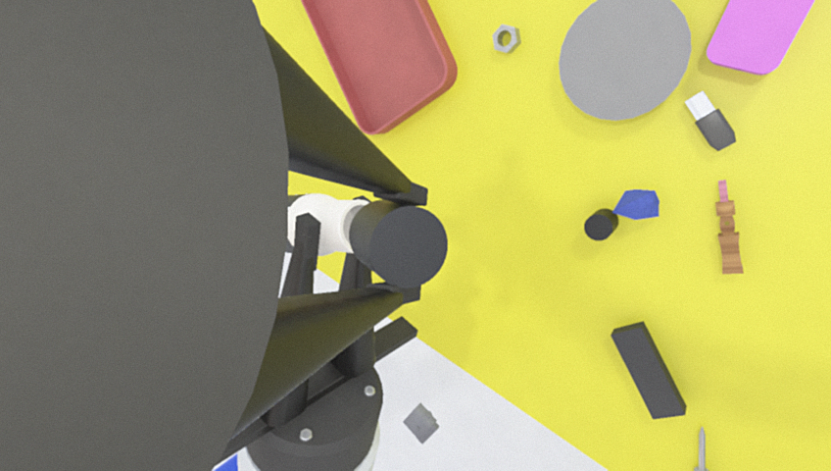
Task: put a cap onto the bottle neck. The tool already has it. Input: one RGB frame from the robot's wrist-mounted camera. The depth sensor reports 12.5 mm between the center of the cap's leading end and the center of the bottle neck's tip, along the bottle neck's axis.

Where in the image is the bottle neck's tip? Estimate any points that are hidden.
[361, 226]

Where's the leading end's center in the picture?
[382, 234]

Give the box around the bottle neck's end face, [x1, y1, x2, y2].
[339, 200, 381, 253]

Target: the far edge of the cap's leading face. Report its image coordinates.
[415, 237]

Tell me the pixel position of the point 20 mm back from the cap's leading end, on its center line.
[404, 245]

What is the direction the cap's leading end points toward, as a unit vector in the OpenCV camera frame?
[-0.35, -0.14, 0.93]

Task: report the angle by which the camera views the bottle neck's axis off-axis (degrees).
38.1 degrees

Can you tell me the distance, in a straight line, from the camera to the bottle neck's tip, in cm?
14.8 cm

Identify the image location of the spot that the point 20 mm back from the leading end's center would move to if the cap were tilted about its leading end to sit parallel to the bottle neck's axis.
[432, 237]

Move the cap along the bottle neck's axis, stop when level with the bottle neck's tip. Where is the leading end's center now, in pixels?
[357, 232]

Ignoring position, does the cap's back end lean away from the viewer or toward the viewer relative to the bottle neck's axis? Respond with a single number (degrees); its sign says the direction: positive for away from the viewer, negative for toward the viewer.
-24.1

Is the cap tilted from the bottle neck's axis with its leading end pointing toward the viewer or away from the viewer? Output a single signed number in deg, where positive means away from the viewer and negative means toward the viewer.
24.1

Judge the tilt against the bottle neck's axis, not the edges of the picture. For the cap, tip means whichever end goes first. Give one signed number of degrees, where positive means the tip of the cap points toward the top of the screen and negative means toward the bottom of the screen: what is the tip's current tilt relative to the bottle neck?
6.8

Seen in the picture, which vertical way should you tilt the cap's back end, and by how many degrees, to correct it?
Up, 6.8°

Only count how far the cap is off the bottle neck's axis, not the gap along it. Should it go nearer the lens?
No

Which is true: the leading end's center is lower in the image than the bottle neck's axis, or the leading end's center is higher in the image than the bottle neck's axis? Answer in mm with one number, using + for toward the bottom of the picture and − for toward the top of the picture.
2.0

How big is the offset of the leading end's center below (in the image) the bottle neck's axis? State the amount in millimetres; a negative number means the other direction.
2.0

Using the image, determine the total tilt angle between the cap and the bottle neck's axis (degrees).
25.0 degrees
